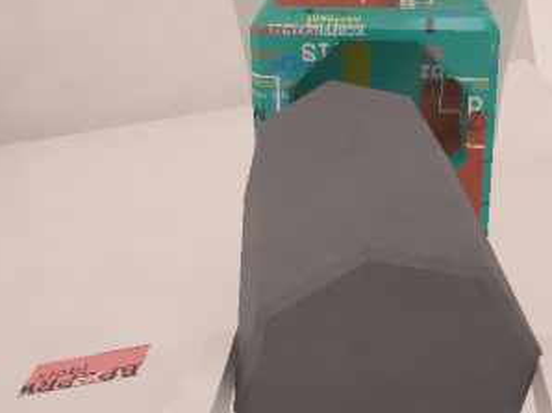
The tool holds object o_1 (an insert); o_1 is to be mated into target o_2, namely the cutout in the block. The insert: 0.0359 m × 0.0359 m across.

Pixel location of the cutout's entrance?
(378, 128)
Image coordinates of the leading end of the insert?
(346, 175)
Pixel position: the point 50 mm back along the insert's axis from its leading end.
(376, 321)
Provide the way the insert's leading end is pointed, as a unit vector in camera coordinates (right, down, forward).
[-0.11, -0.38, 0.92]
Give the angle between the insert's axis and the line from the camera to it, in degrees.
24°
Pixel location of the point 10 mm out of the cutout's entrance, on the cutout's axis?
(377, 147)
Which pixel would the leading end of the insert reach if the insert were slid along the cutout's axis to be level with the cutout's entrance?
(350, 140)
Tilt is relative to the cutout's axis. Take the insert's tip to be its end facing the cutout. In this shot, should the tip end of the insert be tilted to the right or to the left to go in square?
It should be tilted to the right.
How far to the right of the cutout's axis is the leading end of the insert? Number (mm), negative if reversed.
-5.4
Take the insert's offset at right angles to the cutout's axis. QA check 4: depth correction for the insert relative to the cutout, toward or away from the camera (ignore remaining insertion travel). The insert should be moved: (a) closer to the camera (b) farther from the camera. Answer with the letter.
a
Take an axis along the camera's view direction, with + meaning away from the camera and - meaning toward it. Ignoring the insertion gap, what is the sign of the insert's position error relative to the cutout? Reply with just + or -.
+
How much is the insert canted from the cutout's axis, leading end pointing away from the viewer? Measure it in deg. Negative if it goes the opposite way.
1
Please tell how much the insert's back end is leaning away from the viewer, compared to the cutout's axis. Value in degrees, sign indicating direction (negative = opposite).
-1
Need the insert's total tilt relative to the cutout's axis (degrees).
7°
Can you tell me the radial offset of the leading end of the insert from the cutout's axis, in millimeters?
6.2 mm
